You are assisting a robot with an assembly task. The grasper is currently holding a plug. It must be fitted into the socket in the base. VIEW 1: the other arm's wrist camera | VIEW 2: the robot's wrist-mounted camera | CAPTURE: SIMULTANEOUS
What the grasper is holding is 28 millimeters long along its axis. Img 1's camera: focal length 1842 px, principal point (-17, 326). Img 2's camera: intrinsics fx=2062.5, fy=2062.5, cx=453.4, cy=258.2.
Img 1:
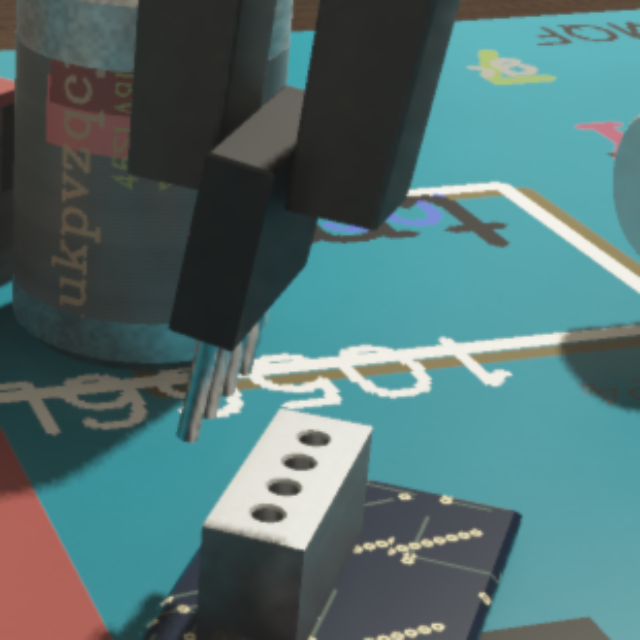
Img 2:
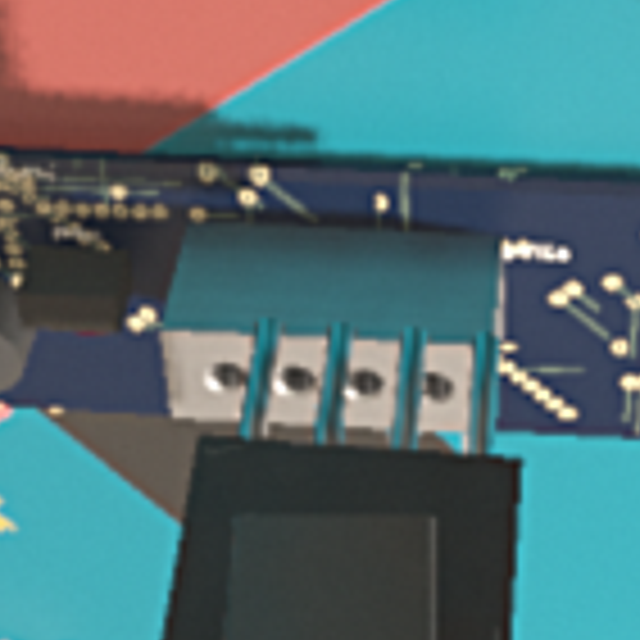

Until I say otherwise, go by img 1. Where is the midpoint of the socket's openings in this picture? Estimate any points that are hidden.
(291, 474)
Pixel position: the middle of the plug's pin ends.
(215, 402)
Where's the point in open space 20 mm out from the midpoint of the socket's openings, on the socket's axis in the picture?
(309, 273)
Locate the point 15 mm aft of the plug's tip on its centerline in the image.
(248, 261)
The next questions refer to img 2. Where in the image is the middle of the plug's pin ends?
(377, 333)
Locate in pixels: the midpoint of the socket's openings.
(329, 383)
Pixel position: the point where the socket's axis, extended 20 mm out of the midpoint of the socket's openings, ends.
(295, 596)
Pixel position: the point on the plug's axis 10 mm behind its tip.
(363, 452)
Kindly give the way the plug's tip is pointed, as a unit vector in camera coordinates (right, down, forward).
[0.07, -0.77, 0.63]
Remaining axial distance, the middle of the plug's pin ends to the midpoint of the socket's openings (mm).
4 mm
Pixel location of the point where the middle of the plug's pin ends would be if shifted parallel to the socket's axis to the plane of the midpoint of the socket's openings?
(382, 298)
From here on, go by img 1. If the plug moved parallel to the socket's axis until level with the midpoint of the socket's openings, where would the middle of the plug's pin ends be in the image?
(213, 435)
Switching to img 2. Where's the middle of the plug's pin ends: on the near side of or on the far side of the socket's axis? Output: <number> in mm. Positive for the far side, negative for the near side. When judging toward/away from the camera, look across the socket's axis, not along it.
-9
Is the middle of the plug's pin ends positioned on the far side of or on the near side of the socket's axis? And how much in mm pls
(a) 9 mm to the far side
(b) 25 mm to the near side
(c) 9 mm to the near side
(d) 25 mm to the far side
c
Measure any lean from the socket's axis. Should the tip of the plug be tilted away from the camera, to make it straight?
Yes
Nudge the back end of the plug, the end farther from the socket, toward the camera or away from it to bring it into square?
Toward the camera
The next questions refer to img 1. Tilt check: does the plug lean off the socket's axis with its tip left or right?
Left
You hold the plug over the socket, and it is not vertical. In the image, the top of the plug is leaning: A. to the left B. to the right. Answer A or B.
B
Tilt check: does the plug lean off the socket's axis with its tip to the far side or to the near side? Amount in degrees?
2° to the far side
